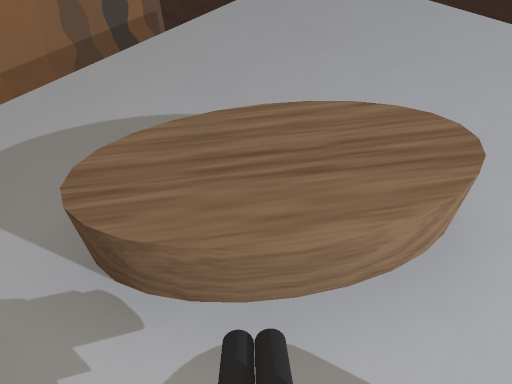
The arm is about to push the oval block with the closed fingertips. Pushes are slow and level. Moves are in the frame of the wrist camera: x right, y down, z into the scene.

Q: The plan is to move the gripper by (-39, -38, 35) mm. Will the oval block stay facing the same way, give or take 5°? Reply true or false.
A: false
